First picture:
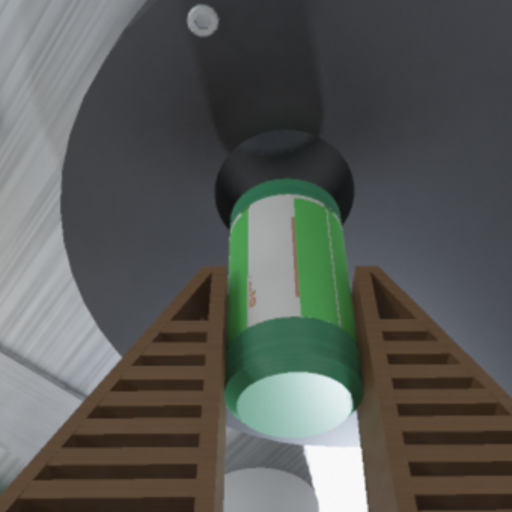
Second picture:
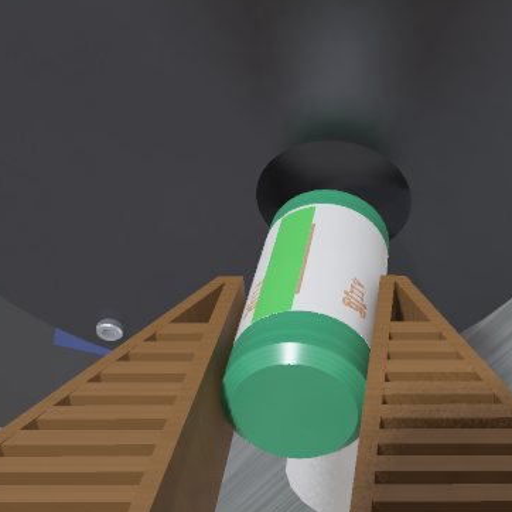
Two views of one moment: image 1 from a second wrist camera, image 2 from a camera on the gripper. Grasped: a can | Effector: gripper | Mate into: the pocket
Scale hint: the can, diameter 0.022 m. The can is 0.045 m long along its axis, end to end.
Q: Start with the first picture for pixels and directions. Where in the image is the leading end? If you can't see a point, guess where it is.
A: [285, 215]
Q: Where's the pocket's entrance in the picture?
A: [284, 195]
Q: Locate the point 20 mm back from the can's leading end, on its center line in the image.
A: [288, 287]
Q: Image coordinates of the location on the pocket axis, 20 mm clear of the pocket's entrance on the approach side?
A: [287, 245]
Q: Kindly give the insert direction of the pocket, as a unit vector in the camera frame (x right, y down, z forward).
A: [-0.01, -0.54, 0.84]
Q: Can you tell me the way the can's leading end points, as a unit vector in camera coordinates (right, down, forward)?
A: [-0.02, -0.69, 0.72]
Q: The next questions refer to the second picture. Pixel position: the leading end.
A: [330, 235]
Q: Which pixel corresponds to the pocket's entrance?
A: [334, 200]
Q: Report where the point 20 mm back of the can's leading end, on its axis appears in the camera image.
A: [316, 302]
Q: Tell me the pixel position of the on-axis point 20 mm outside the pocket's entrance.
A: [324, 278]
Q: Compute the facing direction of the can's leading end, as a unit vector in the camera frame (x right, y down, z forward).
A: [0.01, -0.46, 0.89]
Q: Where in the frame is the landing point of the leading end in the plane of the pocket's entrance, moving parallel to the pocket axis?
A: [334, 201]
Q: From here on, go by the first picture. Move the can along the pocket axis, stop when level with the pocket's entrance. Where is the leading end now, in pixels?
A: [284, 194]
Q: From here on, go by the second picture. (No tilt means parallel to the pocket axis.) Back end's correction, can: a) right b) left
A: a
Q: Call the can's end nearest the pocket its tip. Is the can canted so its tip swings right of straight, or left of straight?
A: Right
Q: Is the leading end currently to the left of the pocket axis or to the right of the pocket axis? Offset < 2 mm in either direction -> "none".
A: none
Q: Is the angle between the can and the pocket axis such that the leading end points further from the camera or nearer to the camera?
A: Further
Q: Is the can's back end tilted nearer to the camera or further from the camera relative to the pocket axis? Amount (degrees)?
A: Nearer, 11°
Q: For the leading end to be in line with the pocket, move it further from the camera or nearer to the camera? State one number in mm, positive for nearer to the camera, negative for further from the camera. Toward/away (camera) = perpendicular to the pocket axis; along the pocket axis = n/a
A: 0.2
